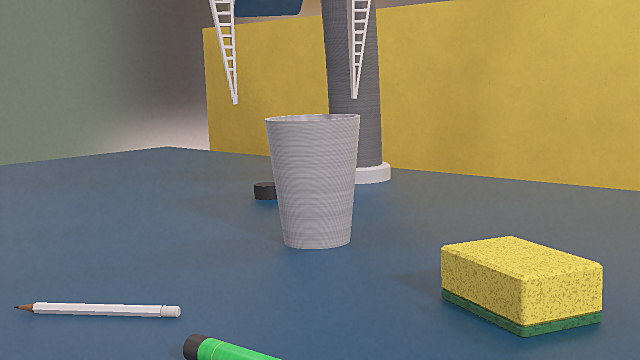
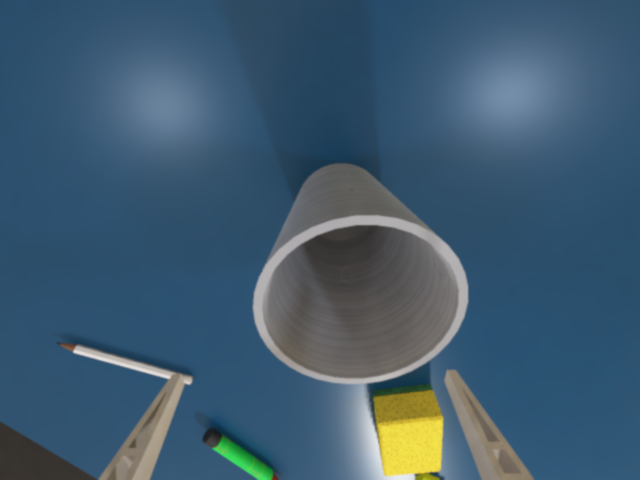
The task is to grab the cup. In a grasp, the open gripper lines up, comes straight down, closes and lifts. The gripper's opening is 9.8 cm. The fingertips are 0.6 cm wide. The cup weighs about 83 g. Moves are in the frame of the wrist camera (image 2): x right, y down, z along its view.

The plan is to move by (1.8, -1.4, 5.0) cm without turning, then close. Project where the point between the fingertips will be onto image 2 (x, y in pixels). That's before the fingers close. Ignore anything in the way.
(349, 310)

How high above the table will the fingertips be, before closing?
7.5 cm

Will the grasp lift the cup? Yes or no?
No

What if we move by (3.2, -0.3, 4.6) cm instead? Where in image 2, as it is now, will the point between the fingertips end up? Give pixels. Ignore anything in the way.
(379, 334)

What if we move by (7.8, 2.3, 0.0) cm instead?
(523, 437)
